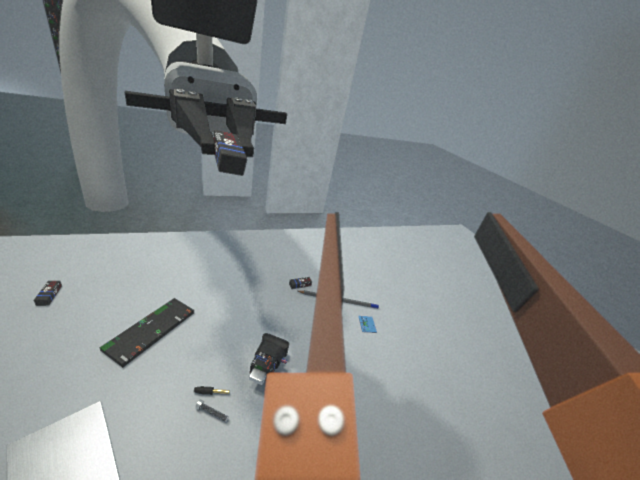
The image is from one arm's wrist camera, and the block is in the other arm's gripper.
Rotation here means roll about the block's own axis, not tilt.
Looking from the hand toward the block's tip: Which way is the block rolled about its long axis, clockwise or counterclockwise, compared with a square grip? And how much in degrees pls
8 degrees counterclockwise
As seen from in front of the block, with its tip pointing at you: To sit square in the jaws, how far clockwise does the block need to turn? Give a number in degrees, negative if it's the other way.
-8
